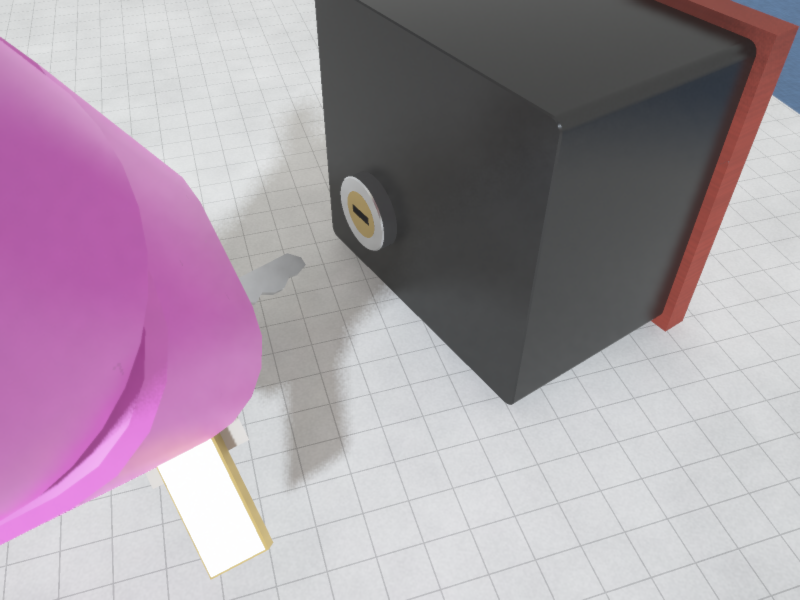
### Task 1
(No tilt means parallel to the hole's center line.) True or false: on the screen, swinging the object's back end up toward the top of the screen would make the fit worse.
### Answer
False
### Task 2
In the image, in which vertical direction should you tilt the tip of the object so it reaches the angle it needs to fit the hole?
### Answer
Down
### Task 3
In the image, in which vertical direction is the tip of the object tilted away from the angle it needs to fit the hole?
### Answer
Up
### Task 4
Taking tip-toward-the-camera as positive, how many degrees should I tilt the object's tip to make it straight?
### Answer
4 degrees
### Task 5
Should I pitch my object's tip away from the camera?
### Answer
No.
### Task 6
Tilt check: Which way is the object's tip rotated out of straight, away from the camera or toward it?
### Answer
The tip is rotated 4° away from the camera.
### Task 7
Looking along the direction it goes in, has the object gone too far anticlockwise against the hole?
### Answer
No
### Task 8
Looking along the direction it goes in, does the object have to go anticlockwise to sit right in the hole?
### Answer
Yes
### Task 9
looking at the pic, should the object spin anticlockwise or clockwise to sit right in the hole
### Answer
anticlockwise
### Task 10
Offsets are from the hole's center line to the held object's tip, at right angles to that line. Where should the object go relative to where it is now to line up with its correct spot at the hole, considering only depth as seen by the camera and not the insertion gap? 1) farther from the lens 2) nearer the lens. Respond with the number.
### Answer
2
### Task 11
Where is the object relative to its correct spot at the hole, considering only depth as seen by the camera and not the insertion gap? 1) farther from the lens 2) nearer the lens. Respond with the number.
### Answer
1
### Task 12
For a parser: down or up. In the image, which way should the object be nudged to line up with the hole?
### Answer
up
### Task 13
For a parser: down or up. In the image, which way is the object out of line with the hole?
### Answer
down
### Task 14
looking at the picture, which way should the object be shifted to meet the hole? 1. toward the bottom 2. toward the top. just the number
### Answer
2
